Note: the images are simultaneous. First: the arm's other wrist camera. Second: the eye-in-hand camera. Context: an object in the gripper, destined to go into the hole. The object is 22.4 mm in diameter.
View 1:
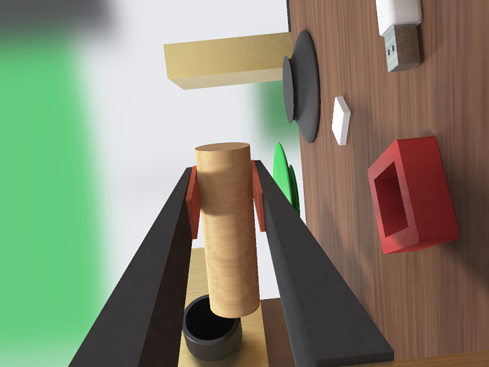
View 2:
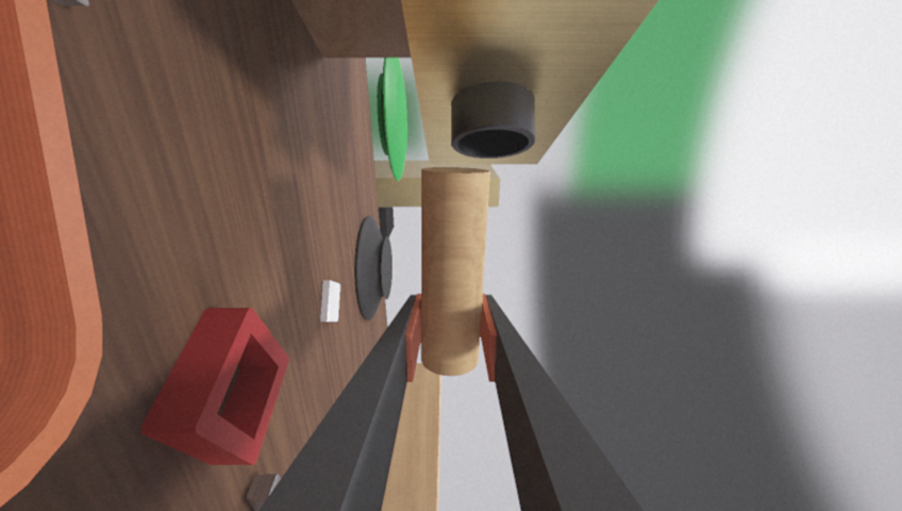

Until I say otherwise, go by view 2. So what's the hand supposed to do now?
Tilt the object's tail end 3° right and 23° toward the camera, pivoting on its tip. Shift the object 12.1 mm right and 1.3 mm away from the camera. Then push it straight in.
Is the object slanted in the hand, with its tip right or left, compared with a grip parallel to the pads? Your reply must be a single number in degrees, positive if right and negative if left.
2
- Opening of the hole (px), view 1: [210, 317]
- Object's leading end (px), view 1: [235, 303]
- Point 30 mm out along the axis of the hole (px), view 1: [201, 274]
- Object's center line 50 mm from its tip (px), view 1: [226, 196]
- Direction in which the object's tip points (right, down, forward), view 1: [0.07, 0.97, 0.25]
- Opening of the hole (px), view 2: [492, 144]
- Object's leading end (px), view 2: [455, 169]
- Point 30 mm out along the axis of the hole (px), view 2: [493, 235]
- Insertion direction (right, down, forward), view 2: [0.00, -1.00, 0.08]
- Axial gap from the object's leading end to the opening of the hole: 8.6 mm
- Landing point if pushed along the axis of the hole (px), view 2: [455, 144]
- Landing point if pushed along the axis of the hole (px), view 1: [236, 315]
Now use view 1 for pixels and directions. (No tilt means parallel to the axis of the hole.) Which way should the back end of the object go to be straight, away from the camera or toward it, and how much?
Toward the camera, 22 degrees.
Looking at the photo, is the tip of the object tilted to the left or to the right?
To the left.
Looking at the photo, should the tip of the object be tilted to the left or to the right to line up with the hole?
To the right.
